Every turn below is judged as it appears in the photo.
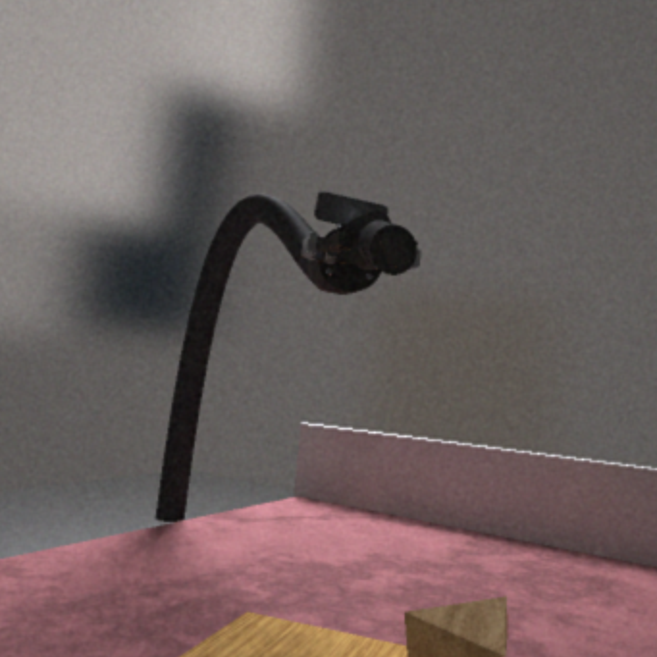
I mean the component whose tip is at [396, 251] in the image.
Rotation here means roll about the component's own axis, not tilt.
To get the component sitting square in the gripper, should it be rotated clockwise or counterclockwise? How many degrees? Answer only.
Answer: Clockwise, 31°
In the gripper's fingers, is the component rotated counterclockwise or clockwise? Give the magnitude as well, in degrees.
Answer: Counterclockwise, 31°
